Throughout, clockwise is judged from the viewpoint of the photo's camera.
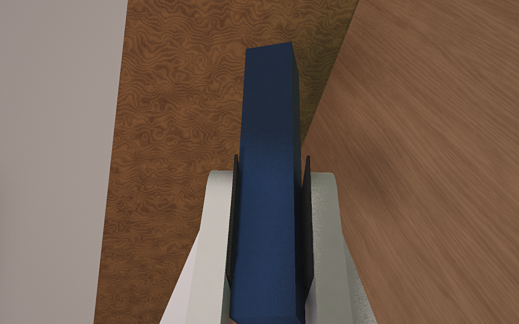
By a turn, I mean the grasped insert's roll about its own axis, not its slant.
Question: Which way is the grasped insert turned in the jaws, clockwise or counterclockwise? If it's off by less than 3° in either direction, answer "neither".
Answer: Counterclockwise
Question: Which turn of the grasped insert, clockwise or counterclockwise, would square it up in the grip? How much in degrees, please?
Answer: 13° clockwise
